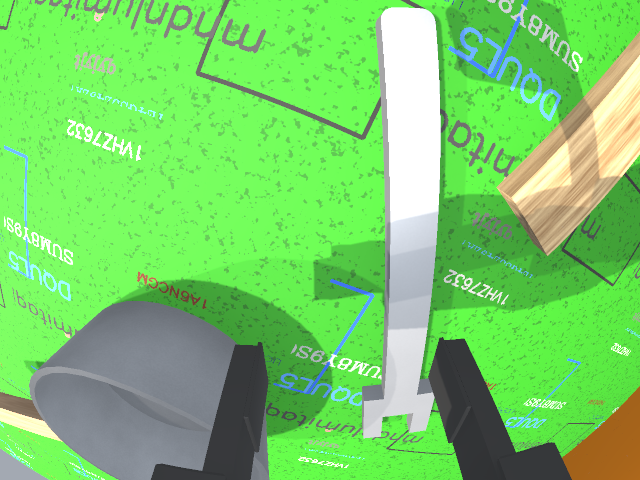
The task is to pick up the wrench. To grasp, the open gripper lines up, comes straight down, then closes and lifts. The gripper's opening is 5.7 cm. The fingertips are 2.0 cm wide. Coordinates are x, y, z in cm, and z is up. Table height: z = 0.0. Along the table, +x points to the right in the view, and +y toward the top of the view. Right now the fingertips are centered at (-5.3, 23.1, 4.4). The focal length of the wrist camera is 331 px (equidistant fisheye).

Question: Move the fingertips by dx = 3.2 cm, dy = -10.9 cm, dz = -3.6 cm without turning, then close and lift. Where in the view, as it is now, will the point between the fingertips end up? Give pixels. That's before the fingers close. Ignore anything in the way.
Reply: (386, 431)

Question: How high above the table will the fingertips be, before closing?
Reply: 0.7 cm

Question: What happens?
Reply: It swings in the fingers, since they grip too far from its center of mass.

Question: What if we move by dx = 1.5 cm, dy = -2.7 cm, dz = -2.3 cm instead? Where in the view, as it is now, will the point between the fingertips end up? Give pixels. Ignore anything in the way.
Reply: (378, 364)
